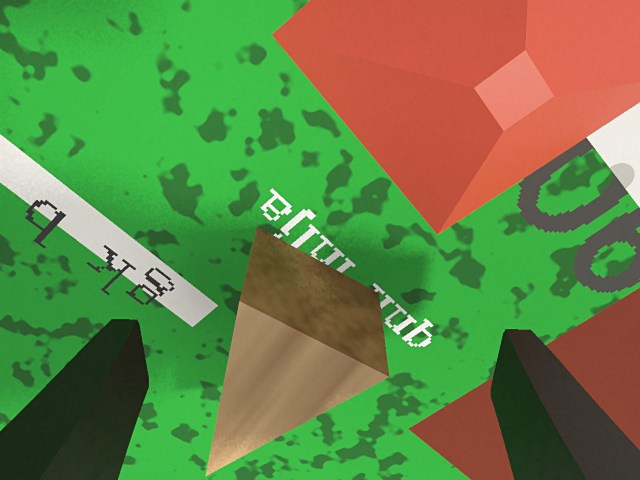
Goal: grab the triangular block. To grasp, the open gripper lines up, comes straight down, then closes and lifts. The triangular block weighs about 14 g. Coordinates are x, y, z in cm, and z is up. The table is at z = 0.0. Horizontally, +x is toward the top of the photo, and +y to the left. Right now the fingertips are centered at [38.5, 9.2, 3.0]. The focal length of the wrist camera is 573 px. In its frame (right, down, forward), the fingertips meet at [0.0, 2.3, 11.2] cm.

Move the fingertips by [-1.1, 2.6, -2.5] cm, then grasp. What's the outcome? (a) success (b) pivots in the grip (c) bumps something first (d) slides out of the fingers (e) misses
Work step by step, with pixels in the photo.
Open fingertips: [72, 314] and [354, 322]
Their height above the table: 0.5 cm
Way in: a finger hits the triangular block at [359, 392].
Answer: c
